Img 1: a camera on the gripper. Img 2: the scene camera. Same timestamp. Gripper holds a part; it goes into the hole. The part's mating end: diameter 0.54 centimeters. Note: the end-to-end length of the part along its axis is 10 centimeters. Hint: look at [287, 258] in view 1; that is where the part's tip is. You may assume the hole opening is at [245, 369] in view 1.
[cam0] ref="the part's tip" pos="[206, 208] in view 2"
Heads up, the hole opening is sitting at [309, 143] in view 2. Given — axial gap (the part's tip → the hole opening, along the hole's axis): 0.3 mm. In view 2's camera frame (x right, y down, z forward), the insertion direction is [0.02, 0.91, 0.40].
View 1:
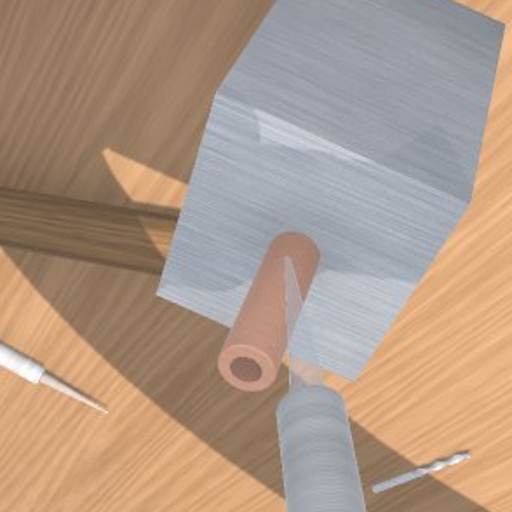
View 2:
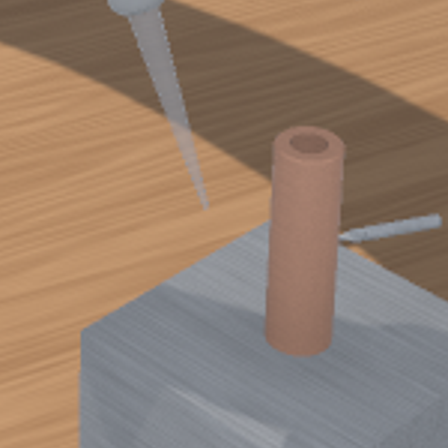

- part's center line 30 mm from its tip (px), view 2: [153, 44]
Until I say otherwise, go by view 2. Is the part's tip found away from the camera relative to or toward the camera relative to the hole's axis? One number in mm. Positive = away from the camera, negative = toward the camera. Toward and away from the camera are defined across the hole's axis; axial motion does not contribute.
-22.7
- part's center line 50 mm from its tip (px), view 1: [320, 475]
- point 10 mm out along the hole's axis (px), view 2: [312, 92]
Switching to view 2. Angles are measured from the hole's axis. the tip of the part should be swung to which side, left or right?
left
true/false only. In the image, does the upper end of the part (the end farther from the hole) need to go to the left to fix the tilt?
false
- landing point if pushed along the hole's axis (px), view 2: [206, 209]
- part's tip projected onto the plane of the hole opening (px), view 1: [287, 257]
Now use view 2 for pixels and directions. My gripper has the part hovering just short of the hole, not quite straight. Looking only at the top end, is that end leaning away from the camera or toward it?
Away from the camera.
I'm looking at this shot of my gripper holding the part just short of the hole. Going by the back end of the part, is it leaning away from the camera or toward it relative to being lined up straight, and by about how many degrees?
Away from the camera, 5°
